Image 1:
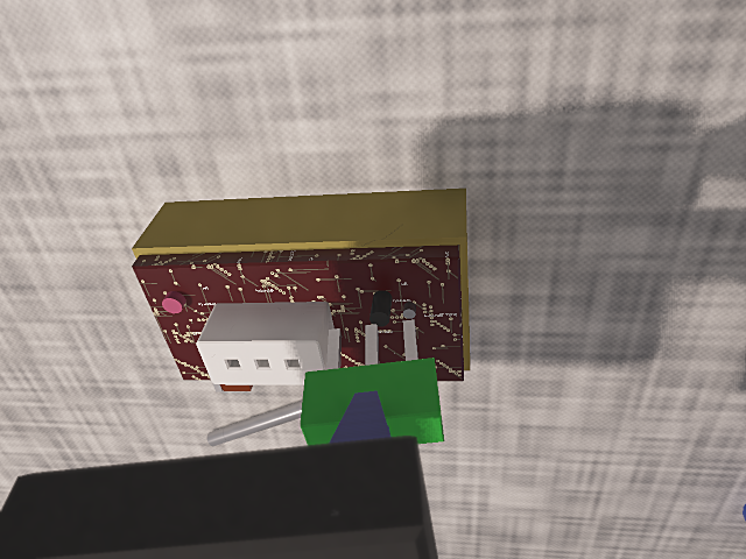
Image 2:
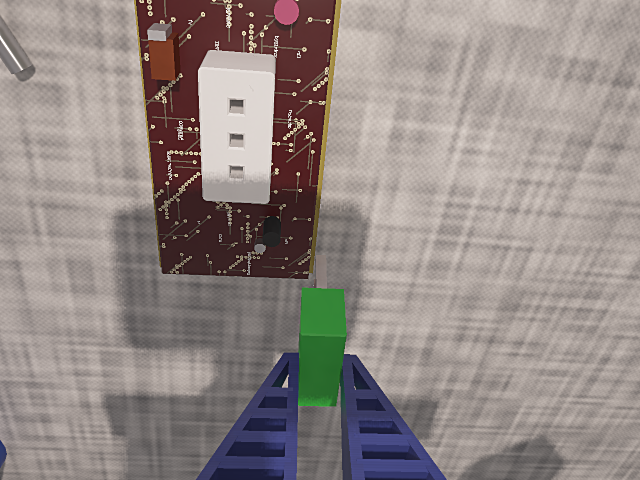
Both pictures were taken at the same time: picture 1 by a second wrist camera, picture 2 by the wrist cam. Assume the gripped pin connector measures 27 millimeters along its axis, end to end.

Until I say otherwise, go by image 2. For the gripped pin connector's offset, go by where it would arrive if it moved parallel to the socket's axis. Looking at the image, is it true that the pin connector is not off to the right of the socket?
No
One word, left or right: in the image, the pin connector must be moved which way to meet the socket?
left
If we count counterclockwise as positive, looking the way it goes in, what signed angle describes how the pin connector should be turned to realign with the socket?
-2°
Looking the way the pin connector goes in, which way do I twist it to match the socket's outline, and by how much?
Clockwise, 2°
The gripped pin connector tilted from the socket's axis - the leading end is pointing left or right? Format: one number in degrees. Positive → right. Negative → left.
2
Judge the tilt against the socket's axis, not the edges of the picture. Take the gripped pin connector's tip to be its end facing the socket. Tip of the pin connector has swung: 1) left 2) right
2
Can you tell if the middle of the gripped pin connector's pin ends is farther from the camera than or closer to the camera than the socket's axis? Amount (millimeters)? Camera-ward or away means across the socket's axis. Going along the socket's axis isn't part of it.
33 mm farther
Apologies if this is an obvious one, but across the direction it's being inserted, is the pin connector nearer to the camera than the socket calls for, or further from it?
further
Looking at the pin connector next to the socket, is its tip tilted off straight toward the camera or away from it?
Its tip is tilted off toward the camera.
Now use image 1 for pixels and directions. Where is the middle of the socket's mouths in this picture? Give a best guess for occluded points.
(262, 364)
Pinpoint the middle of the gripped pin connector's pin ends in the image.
(372, 328)
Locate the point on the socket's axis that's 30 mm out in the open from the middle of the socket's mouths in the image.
(228, 465)
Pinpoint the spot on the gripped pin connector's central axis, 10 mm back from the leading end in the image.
(372, 363)
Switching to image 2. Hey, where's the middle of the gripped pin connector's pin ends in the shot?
(318, 282)
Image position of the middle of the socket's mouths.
(236, 141)
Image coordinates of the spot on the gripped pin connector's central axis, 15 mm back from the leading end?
(319, 329)
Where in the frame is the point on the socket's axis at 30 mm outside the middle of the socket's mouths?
(223, 207)
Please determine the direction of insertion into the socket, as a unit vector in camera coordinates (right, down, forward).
[-0.06, -0.55, 0.83]
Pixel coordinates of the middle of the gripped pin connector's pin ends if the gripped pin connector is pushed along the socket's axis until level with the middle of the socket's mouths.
(316, 259)
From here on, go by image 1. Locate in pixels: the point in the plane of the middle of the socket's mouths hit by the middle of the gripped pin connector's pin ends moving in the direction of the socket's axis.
(376, 299)
